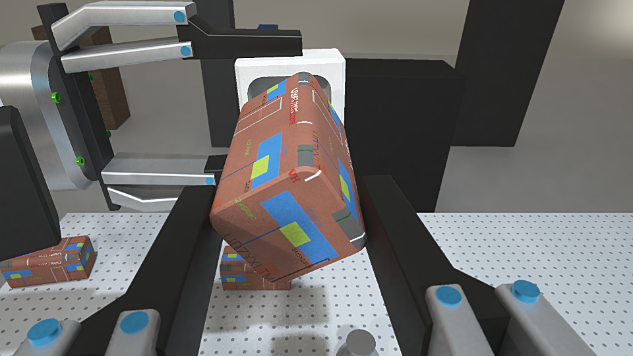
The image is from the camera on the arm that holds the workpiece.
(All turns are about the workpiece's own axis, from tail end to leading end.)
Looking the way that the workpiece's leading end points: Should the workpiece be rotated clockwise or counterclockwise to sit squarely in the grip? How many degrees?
30° clockwise
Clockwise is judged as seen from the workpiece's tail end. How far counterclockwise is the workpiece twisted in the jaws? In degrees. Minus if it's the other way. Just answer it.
30
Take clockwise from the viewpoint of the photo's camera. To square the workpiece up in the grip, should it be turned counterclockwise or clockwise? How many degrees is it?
30° clockwise
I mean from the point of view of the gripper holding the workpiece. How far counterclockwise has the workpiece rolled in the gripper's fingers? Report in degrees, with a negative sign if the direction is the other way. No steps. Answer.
30
